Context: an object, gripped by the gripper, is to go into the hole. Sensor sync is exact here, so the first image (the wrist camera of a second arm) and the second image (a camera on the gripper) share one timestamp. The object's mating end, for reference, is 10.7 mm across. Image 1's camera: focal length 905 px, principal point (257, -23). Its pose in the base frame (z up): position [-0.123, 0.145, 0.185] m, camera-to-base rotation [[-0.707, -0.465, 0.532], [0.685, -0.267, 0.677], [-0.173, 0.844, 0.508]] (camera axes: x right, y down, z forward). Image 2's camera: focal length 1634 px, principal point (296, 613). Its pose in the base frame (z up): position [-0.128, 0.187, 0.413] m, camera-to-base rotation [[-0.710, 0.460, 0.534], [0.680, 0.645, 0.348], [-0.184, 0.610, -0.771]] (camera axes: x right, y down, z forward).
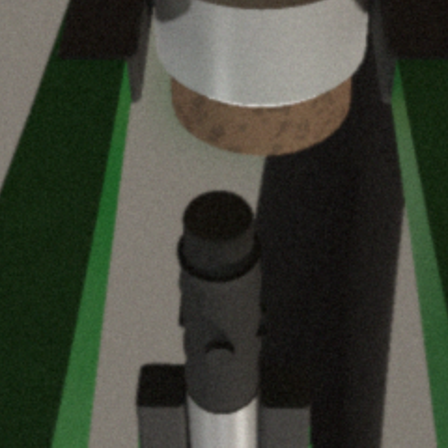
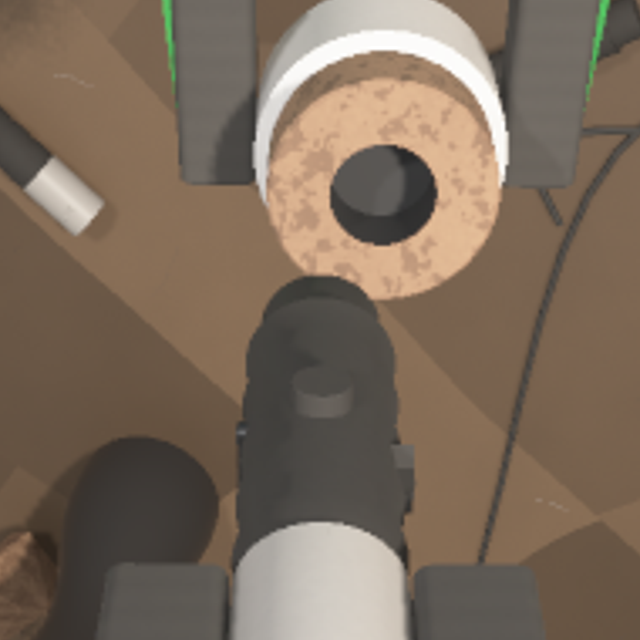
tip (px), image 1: (218, 214)
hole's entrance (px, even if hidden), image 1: (260, 96)
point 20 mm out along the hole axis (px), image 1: (260, 205)
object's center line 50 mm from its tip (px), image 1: (224, 417)
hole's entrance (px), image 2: (383, 195)
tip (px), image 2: (320, 325)
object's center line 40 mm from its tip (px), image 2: (320, 600)
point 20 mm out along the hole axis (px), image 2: (389, 289)
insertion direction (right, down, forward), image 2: [0.01, -0.62, 0.78]
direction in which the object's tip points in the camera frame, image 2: [0.01, -0.62, 0.78]
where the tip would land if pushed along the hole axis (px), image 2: (320, 211)
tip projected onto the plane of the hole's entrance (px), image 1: (214, 88)
